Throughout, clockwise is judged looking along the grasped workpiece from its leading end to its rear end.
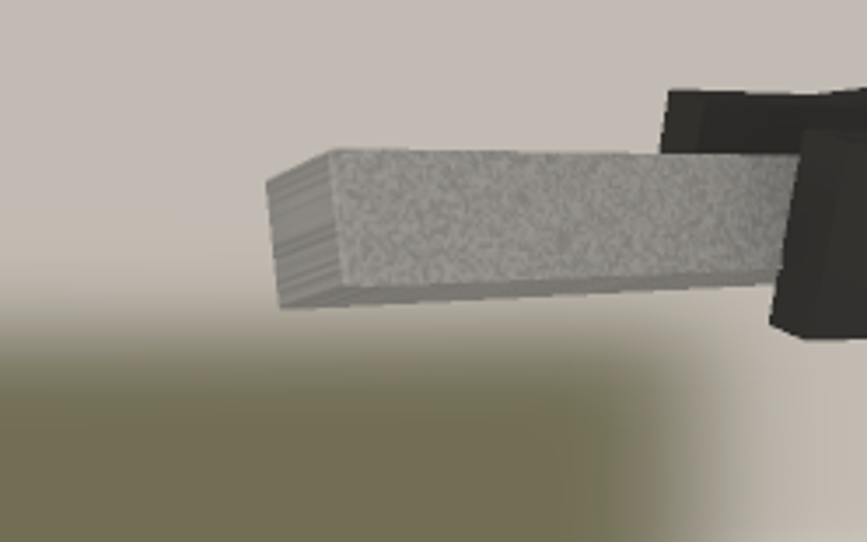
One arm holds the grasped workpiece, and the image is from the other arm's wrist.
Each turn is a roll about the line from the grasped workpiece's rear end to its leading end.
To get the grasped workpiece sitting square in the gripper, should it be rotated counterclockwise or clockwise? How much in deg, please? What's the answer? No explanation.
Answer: Clockwise, 26°
